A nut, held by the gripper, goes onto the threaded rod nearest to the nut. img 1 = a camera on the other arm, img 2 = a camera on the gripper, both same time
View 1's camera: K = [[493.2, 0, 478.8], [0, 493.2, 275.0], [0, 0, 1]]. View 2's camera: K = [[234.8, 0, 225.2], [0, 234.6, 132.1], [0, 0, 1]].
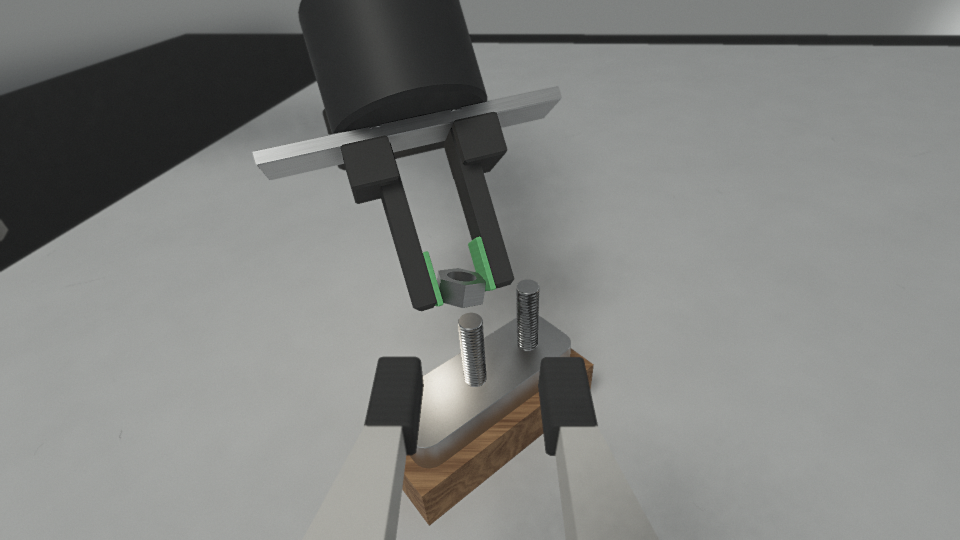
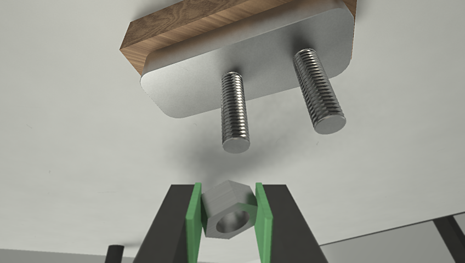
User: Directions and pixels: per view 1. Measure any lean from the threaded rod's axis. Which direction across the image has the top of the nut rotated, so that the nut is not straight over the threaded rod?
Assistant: Right
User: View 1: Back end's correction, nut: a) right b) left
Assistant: b
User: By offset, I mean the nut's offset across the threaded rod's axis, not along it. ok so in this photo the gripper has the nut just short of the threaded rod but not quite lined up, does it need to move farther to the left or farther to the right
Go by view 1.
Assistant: farther to the right
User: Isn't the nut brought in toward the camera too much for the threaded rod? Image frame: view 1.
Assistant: Yes
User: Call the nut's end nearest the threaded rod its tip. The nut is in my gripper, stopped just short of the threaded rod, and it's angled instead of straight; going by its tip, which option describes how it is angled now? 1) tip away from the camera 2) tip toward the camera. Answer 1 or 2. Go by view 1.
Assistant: 2
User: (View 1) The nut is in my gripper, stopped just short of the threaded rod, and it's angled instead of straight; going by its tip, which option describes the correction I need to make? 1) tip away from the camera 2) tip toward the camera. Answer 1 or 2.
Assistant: 1
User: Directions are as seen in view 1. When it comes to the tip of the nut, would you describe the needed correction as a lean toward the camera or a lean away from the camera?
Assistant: Away
